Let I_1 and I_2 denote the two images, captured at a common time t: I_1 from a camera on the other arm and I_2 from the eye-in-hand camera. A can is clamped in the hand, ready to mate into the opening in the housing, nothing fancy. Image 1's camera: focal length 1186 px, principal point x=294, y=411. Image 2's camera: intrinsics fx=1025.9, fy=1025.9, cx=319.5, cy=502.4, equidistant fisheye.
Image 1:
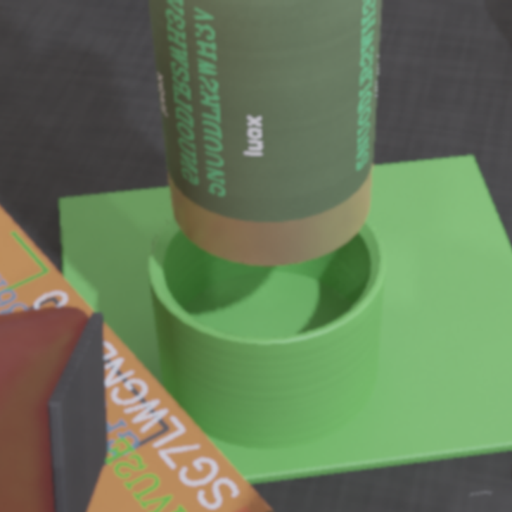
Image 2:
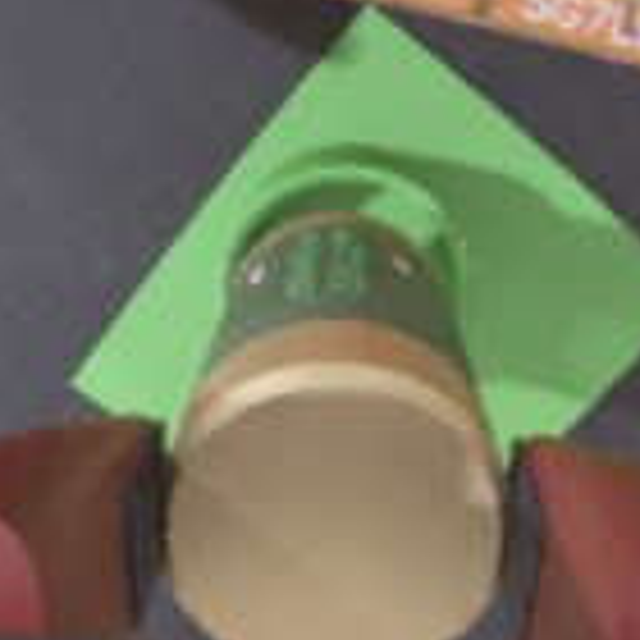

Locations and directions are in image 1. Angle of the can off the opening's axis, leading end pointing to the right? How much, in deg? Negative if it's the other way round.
+0.3
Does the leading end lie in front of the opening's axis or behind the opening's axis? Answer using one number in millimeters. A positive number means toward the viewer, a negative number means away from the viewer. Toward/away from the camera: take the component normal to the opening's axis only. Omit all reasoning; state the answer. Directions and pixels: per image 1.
+0.5
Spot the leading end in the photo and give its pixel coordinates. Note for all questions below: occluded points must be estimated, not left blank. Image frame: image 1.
x=271, y=205
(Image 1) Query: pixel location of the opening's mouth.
x=267, y=256
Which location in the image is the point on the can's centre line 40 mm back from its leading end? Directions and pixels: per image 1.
x=266, y=47
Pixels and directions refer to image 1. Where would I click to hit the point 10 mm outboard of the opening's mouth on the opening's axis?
x=266, y=223
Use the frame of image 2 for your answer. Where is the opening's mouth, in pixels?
x=346, y=292
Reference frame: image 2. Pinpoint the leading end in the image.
x=339, y=316
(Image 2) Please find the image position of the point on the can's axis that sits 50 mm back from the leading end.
x=337, y=410
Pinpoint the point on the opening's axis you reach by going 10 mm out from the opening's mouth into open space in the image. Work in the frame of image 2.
x=345, y=306
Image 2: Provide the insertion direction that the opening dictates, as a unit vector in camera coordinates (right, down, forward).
[0.03, -0.46, 0.89]
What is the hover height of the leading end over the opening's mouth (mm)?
15.8 mm
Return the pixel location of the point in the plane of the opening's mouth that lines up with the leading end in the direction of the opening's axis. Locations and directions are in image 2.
x=340, y=295
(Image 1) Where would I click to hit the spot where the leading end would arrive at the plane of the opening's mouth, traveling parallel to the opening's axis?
x=272, y=257
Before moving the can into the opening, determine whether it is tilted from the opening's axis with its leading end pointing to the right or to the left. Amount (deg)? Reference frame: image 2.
left, 0.5°
